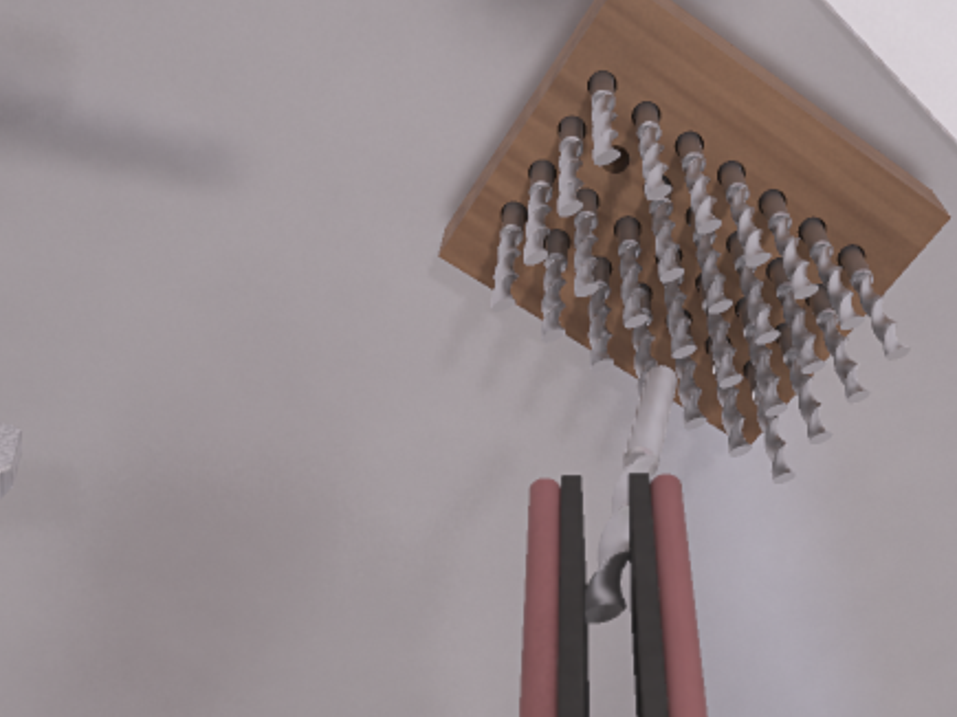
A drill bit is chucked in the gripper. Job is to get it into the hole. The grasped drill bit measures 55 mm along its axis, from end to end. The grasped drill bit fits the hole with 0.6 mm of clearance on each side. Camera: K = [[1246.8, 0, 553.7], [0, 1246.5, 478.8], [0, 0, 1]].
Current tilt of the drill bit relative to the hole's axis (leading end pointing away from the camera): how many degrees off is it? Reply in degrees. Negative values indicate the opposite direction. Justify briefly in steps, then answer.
Leading end at (661, 379)
50 mm back along its center line: (609, 582)
If it were straight, that would be at (691, 620)
The difference has a component of 39.7 px towards the camera
At about 8.33 px/mm, that's 39.7 / 8.33 = 4.8 mm
Its rear end leans asin(4.8 / 50) = 6° that way, so its leading end points away from the camera
=> 6

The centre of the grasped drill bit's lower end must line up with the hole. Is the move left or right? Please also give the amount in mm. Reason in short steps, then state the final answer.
Leading end at (661, 379), hole at (615, 159)
Gap along the axis ≈ 82.6 mm
Pushed straight in, it lands at (636, 173)
Its miss has a component of 19.7 px right
Scale that way ≈ 5.41 px/mm
Offset = 19.7 / 5.41 = 3.6 mm
=> left, 3.6 mm

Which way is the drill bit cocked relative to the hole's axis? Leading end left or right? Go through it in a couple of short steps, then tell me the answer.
Leading end at (661, 379)
50 mm back along its center line: (609, 582)
If it were straight, that would be at (691, 620)
The difference has a component of 76.7 px left
At about 10.51 px/mm, that's 76.7 / 10.51 = 7.3 mm
Its rear end leans asin(7.3 / 50) = 8° that way, so its leading end points right
=> right

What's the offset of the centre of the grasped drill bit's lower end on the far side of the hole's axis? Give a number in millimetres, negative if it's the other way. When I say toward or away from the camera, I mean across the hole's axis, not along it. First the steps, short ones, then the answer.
Leading end at (661, 379), hole at (615, 159)
Gap along the axis ≈ 82.6 mm
Pushed straight in, it lands at (636, 173)
Its miss has a component of 16.7 px away from the camera
Scale that way ≈ 5.27 px/mm
Offset = 16.7 / 5.27 = 3.2 mm
=> 3.2
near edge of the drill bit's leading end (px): (660, 367)
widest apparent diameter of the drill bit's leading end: 26 px
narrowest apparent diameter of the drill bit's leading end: 23 px
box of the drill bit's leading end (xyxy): [648, 367, 674, 390]
